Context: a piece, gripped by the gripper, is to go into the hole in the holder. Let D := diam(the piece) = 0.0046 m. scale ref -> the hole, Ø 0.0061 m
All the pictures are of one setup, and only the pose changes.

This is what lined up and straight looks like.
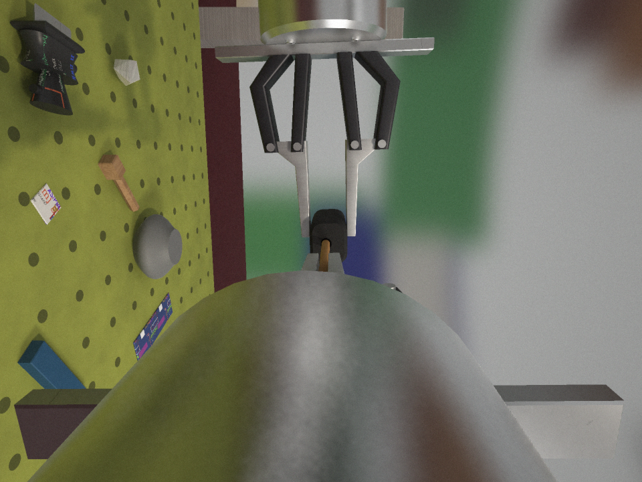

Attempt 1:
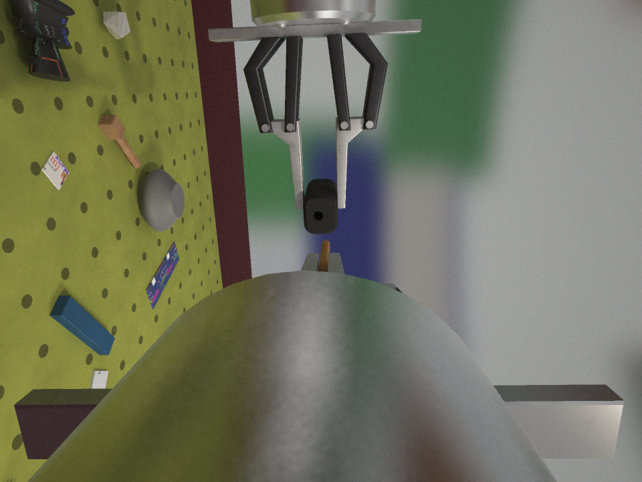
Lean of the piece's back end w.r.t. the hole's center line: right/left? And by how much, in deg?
Left, 1 degree
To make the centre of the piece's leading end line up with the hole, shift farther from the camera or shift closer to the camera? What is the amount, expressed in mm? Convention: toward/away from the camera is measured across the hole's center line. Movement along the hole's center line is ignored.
Closer, 6.2 mm
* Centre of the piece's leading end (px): x=325, y=243
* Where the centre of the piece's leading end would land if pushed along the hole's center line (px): x=326, y=225
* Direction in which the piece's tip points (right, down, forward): [0.03, -0.24, 0.97]

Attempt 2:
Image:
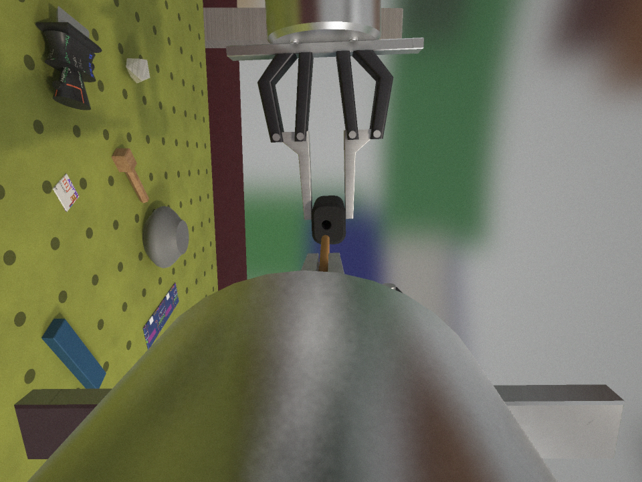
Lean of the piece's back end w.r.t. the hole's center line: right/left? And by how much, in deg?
0 degrees
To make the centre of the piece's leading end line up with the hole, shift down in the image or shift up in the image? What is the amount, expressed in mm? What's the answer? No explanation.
Up, 3.2 mm
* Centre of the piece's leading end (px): x=325, y=238
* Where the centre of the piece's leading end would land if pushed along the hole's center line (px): x=326, y=229
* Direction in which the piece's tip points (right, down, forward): [0.03, -0.30, 0.95]

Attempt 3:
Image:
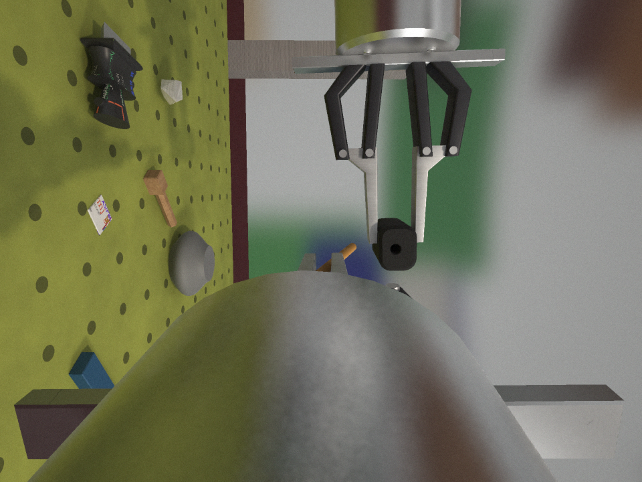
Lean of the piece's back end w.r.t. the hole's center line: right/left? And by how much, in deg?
Left, 18 degrees
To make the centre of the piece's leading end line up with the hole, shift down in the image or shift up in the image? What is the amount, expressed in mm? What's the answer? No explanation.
Down, 1.7 mm
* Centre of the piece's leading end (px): x=352, y=246
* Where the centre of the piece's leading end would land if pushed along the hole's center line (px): x=352, y=245
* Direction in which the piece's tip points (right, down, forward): [0.33, -0.20, 0.92]

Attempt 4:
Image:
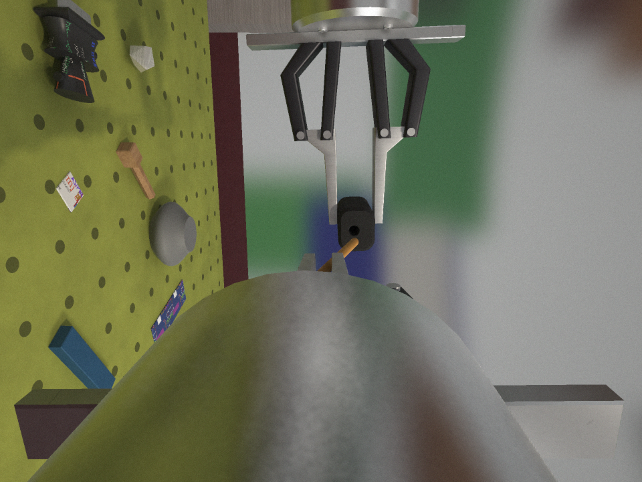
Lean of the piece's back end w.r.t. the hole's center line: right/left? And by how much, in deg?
Left, 19 degrees
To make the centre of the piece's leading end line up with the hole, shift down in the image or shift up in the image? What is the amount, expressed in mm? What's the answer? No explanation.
Up, 4.2 mm
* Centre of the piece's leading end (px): x=354, y=241
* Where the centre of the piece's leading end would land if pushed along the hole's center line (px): x=354, y=237
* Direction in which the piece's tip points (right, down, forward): [0.35, -0.26, 0.90]

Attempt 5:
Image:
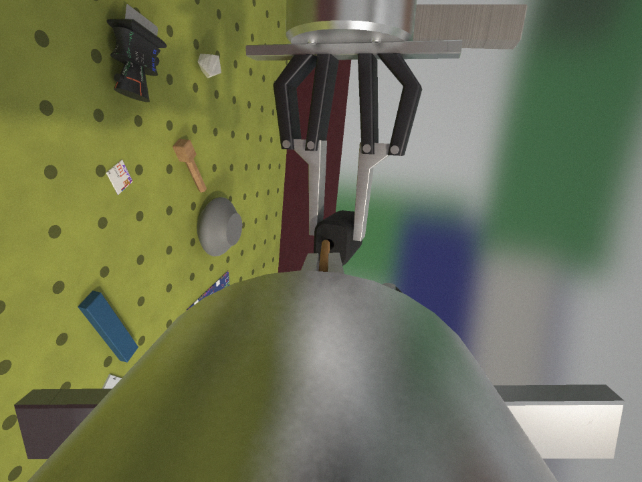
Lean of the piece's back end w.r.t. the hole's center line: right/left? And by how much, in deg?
Right, 15 degrees
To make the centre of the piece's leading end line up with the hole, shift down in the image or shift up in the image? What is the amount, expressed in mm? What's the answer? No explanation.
Down, 0.4 mm
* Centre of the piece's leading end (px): x=325, y=243
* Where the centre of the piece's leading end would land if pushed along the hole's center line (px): x=326, y=243
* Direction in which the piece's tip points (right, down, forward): [0.03, -0.24, 0.97]

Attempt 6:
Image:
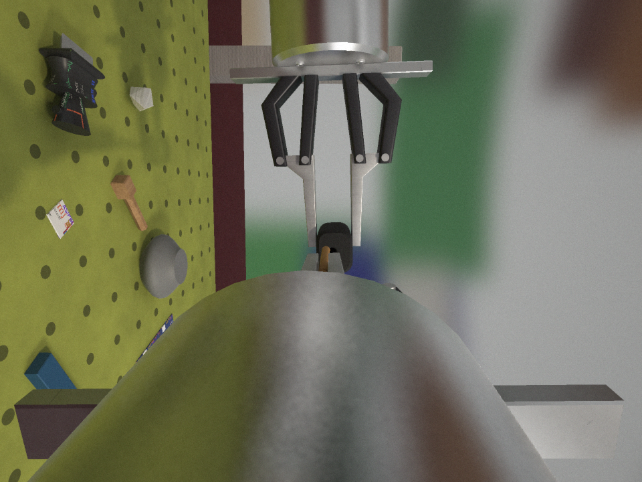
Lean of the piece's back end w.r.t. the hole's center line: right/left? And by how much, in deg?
0 degrees
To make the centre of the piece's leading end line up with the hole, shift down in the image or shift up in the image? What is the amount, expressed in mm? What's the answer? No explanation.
Down, 2.9 mm
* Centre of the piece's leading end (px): x=325, y=249
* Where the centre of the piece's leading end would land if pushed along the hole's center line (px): x=326, y=247
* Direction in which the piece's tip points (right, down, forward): [0.03, -0.16, 0.99]

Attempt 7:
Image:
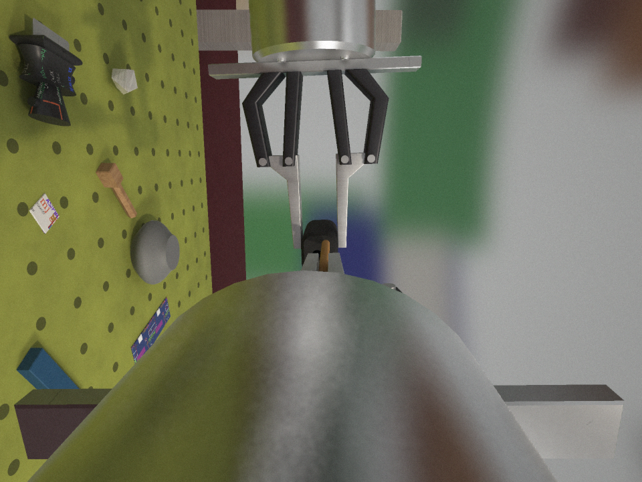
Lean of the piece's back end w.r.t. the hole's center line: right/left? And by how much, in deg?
0 degrees
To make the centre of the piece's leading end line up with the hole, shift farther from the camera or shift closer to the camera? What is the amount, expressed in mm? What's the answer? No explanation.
Farther, 8.6 mm
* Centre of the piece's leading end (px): x=325, y=243
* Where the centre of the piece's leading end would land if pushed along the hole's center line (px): x=325, y=242
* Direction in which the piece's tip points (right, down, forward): [0.03, -0.24, 0.97]
